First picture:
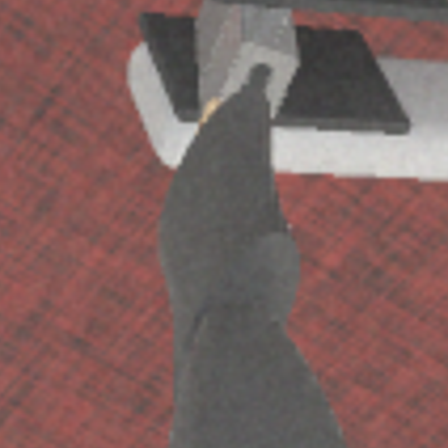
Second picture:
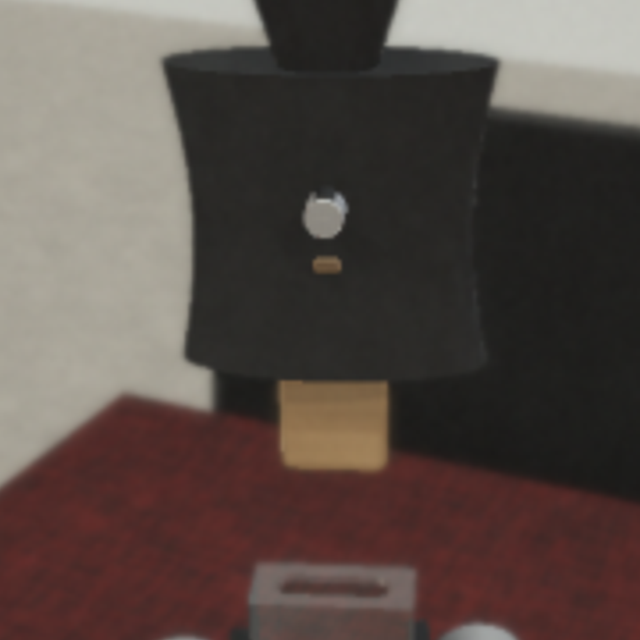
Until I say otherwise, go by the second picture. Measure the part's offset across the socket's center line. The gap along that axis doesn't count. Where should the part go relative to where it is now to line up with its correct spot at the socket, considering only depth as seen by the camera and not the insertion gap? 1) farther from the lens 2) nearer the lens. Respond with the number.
2
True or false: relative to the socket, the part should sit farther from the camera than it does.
False
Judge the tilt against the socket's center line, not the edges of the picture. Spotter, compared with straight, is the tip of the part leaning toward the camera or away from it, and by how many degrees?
Away from the camera, 3°
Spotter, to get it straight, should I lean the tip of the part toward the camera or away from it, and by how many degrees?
Toward the camera, 3°
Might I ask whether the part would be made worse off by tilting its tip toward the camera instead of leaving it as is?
No
